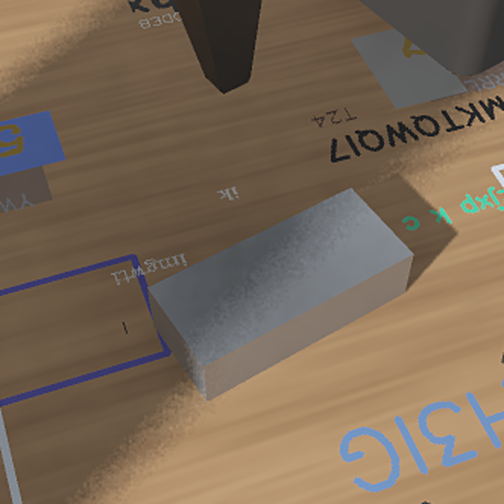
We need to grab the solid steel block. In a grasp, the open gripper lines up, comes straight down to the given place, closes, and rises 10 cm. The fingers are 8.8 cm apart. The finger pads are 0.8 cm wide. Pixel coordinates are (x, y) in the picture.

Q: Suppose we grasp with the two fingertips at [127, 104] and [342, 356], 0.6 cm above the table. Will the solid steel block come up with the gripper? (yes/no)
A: yes
